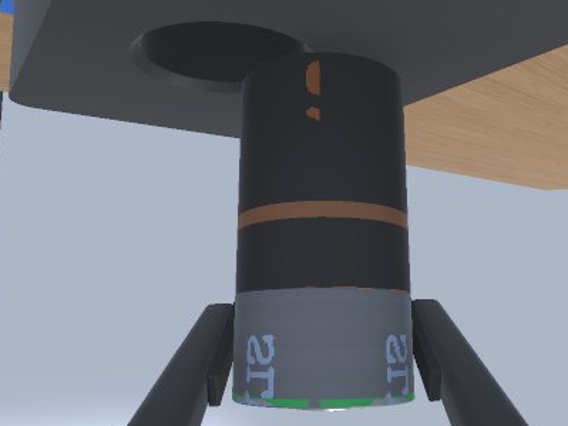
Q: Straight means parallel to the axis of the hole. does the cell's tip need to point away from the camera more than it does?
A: no
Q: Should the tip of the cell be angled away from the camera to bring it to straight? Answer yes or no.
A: no
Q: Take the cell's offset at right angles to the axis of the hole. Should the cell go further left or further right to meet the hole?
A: left
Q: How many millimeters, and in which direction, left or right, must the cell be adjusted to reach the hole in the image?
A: 19.9 mm, left
